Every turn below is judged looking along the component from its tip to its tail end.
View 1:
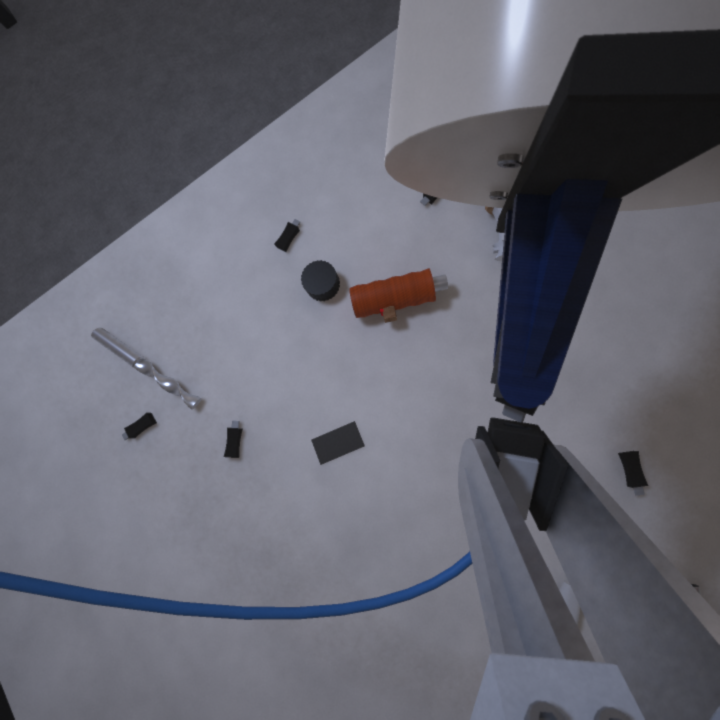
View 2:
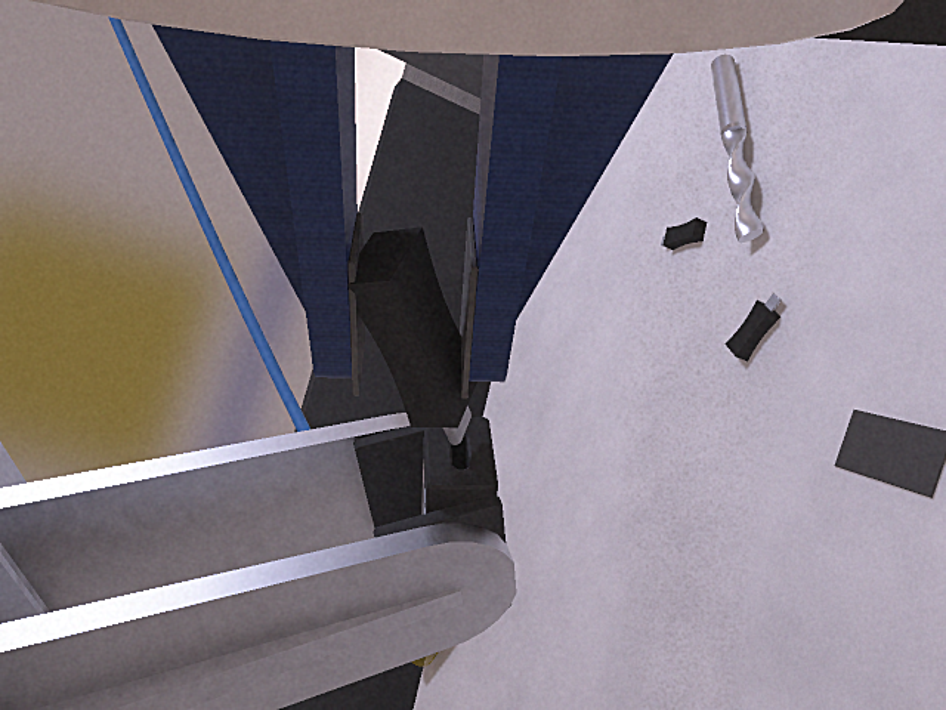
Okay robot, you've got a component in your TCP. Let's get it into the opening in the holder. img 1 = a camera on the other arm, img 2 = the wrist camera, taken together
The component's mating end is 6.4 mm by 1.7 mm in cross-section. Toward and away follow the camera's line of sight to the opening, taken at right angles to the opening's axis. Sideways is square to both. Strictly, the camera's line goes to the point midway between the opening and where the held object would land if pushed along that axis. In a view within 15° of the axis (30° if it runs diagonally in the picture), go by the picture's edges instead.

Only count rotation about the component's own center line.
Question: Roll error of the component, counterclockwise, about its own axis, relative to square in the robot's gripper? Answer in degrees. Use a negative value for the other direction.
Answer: 20.4

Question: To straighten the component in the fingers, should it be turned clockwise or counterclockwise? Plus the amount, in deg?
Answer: 20.4° clockwise
